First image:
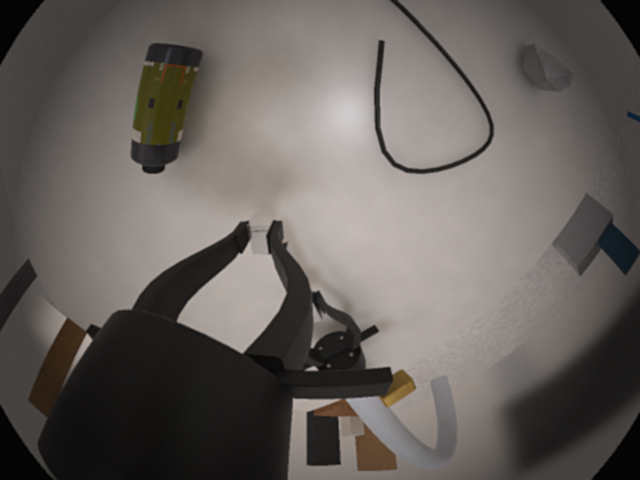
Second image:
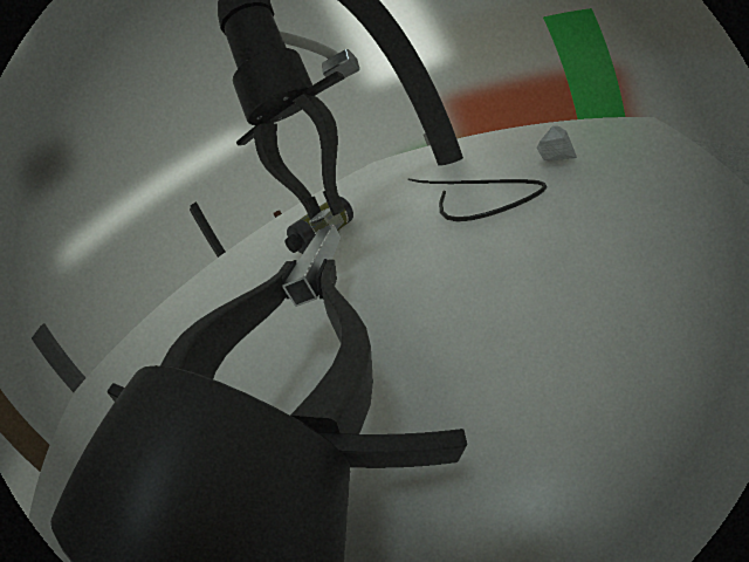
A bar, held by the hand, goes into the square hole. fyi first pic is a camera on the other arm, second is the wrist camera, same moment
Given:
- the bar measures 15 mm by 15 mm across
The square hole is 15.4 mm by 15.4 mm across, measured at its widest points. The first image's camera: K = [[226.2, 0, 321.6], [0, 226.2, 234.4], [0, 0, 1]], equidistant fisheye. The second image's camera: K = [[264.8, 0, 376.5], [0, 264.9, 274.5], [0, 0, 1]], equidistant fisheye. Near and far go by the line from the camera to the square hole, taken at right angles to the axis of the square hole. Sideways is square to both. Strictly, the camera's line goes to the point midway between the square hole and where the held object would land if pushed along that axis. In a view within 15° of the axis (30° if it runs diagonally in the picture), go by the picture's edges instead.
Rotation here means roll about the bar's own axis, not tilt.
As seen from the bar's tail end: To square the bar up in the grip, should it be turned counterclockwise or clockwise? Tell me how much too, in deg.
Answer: 21° clockwise
